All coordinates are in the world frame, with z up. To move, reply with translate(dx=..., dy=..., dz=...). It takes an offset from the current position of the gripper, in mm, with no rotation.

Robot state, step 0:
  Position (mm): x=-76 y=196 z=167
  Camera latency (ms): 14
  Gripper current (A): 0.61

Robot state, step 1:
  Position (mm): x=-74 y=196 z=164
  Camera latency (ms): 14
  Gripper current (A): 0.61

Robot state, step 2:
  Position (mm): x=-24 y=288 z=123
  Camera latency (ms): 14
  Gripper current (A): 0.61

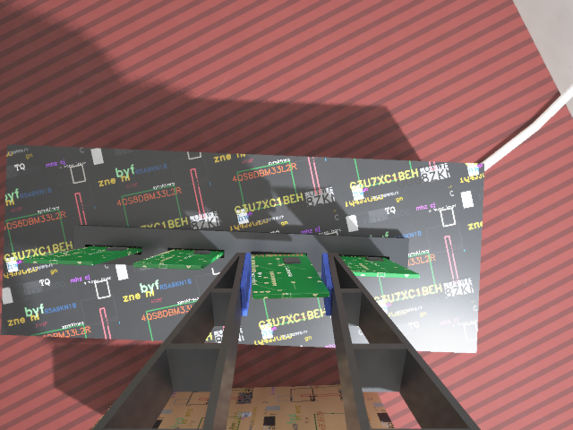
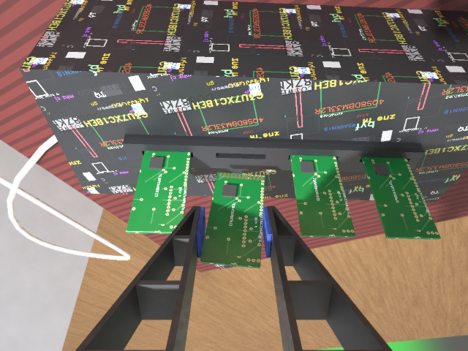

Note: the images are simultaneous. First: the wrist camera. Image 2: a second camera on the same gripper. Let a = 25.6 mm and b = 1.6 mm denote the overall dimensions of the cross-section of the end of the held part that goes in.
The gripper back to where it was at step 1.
translate(dx=-50, dy=-92, dz=41)
